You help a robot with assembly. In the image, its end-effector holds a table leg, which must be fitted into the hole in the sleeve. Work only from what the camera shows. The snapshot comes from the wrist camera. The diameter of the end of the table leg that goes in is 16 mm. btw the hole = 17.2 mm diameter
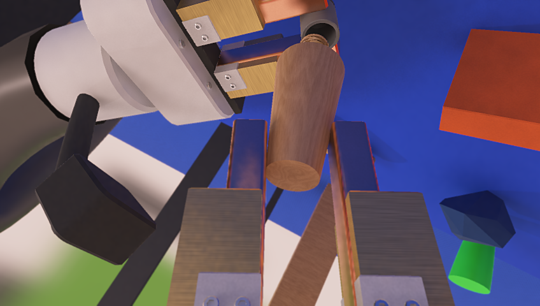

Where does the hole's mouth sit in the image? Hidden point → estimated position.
(320, 37)
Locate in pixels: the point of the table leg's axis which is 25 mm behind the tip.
(309, 76)
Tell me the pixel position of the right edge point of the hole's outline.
(336, 34)
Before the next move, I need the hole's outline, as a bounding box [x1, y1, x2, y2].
[304, 22, 336, 50]
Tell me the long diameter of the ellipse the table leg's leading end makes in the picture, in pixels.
27
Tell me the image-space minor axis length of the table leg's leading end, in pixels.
23
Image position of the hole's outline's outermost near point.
(319, 23)
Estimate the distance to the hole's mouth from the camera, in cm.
19.5 cm
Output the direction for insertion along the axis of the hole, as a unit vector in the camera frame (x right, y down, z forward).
[0.02, -0.80, 0.60]
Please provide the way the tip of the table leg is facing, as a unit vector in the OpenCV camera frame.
[0.18, -0.78, 0.60]
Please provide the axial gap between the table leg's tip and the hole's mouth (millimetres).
7.9
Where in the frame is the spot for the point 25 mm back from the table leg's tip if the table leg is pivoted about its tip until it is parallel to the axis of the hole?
(317, 77)
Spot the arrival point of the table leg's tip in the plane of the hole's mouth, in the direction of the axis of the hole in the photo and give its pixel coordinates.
(313, 37)
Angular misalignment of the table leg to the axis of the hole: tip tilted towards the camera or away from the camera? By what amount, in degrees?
3° away
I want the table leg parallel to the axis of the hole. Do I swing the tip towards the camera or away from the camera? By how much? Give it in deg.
3° towards
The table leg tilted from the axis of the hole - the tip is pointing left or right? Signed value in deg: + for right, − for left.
9
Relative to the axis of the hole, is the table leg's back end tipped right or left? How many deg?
9° left
